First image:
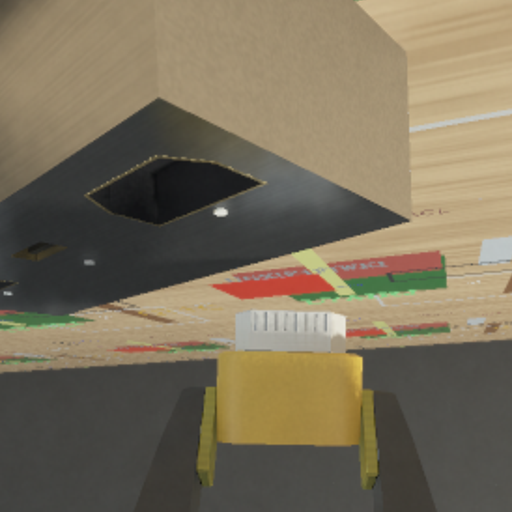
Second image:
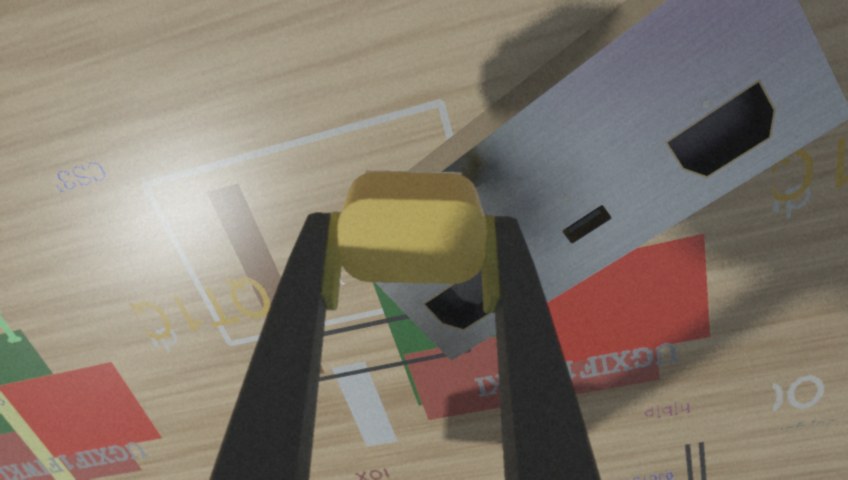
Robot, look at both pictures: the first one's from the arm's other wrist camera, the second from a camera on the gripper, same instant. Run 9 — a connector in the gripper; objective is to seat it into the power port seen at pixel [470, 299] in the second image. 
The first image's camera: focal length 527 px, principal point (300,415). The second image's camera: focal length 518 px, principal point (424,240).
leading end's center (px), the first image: (291,315)
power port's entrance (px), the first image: (166,193)
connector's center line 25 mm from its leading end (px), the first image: (288,436)
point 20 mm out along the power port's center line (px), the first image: (173,339)
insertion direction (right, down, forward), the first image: [-0.04, -1.00, -0.03]
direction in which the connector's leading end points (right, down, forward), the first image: [0.02, -1.00, -0.04]
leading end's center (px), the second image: (413,197)
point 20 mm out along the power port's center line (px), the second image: (473,341)
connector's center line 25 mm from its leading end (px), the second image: (412,241)
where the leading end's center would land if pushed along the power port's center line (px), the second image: (416,181)
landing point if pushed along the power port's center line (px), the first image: (288,258)
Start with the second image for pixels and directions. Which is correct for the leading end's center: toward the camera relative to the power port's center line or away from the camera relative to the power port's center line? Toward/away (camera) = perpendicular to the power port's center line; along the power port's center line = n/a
toward
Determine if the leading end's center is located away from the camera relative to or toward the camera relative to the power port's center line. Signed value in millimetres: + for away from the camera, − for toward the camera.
-36
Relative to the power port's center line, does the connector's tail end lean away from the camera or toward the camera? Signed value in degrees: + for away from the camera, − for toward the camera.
-1
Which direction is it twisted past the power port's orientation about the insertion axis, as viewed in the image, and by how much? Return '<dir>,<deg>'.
clockwise,41
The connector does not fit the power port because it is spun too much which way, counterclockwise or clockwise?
clockwise
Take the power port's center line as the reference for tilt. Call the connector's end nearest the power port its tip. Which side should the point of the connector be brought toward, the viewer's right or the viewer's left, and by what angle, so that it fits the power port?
The viewer's right, 4°
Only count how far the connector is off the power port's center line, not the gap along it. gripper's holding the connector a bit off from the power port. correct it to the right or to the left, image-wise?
to the right
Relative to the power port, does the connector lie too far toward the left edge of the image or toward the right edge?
It lies too far toward the left edge.
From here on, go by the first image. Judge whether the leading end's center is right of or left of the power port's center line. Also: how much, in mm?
right, 20 mm
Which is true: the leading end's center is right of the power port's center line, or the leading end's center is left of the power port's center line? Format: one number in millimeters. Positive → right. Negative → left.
+20
